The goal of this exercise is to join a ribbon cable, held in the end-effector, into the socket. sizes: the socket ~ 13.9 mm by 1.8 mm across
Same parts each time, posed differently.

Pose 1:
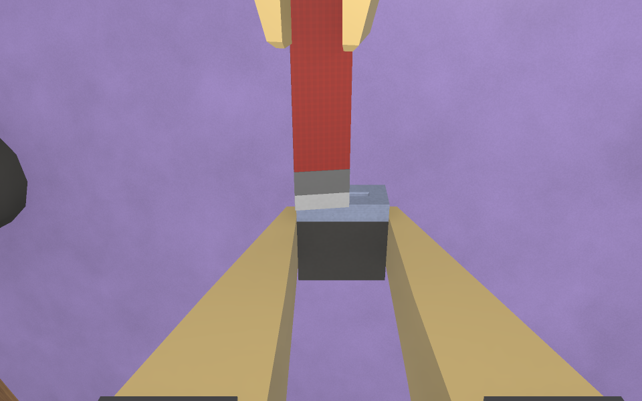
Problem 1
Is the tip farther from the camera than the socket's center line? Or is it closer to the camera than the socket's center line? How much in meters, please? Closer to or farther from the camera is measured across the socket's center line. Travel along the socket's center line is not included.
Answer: 0.0127 m closer

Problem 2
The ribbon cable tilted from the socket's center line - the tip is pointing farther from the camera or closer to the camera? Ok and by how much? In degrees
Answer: 0°

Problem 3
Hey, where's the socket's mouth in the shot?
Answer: x=342, y=194

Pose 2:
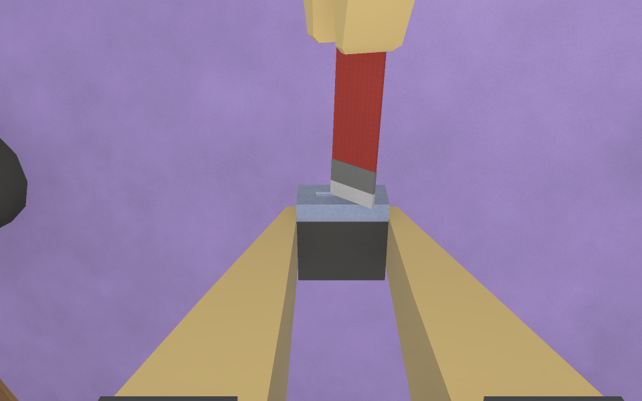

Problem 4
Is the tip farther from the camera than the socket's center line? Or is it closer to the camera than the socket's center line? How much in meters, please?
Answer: 0.0042 m closer

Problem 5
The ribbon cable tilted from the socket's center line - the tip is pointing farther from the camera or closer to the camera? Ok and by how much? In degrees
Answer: 0°

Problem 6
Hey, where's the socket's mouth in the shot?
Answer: x=342, y=194

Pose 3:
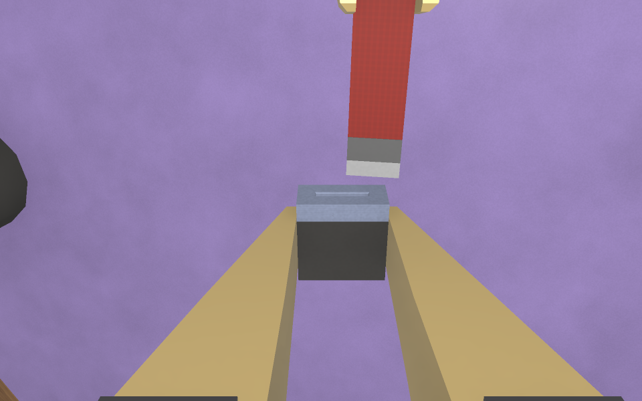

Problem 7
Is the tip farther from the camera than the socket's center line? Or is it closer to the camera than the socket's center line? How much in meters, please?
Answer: 0.0046 m closer

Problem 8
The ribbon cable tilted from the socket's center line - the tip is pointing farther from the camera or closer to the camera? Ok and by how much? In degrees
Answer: 0°

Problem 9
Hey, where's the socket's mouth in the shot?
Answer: x=342, y=194
